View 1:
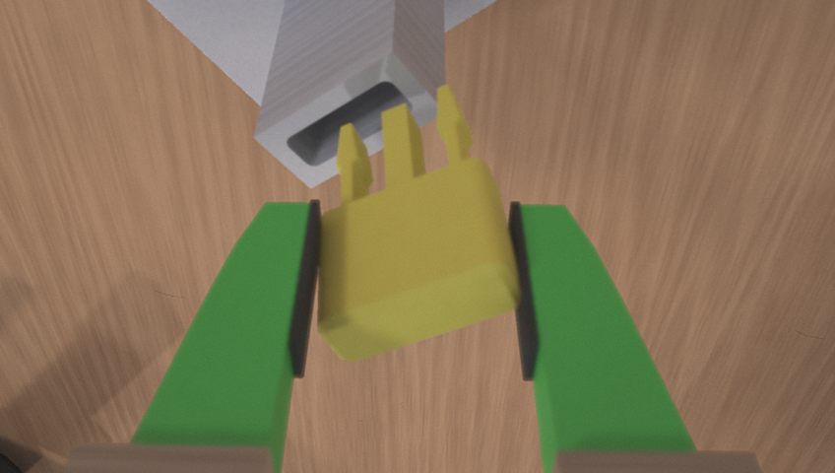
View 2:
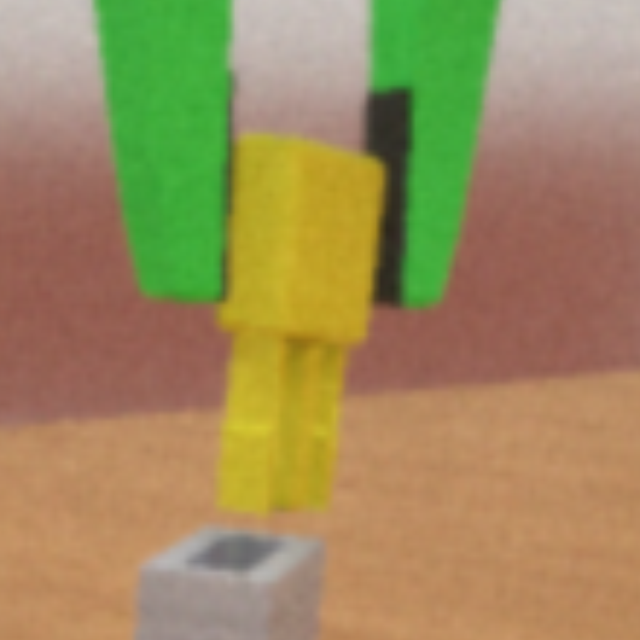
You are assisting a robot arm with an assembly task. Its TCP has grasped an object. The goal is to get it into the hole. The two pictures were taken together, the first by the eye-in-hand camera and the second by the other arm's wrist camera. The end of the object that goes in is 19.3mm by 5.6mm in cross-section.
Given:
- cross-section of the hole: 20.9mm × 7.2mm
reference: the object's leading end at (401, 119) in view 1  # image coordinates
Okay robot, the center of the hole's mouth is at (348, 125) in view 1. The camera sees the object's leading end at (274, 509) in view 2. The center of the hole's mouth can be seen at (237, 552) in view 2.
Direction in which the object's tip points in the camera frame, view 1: [-0.06, -0.69, 0.72]
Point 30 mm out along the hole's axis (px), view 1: (331, 274)
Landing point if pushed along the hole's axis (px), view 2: (271, 541)
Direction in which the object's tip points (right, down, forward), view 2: [-0.11, 0.98, 0.14]
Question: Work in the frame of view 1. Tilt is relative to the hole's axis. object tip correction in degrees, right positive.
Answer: 4
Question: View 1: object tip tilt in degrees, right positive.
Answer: -4
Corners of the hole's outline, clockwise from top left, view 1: (282, 141), (387, 77), (416, 109), (312, 169)
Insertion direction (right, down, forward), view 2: [-0.09, 0.97, 0.23]
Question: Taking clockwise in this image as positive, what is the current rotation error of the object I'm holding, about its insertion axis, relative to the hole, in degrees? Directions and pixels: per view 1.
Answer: +13°
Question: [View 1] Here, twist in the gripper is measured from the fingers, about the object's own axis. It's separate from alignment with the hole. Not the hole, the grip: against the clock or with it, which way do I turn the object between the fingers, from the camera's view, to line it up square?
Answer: with
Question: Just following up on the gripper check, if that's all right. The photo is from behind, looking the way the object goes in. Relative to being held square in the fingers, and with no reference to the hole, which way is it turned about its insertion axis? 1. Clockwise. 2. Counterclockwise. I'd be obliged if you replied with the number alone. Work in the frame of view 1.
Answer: 2
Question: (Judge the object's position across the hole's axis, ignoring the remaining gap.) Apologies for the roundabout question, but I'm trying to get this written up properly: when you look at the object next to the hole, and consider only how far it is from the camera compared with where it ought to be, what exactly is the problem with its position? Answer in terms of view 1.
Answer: It's too close to the camera
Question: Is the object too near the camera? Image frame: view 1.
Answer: Yes
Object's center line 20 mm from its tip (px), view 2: (293, 322)
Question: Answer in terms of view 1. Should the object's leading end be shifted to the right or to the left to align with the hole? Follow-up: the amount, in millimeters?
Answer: 7.9 mm left
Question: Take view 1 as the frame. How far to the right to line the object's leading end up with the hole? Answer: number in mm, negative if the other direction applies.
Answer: -7.9
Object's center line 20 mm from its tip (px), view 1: (409, 211)
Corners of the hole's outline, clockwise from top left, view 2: (178, 565), (227, 533), (292, 541), (247, 573)
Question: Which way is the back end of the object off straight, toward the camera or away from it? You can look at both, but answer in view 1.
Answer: Toward the camera, by 3°.
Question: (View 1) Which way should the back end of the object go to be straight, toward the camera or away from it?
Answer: Away from the camera, by 3°.
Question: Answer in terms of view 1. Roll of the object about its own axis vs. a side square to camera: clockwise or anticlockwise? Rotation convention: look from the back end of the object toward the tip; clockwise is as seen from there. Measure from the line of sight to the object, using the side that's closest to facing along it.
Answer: Anticlockwise
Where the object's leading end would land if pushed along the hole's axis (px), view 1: (401, 105)
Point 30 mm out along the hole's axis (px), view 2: (259, 263)
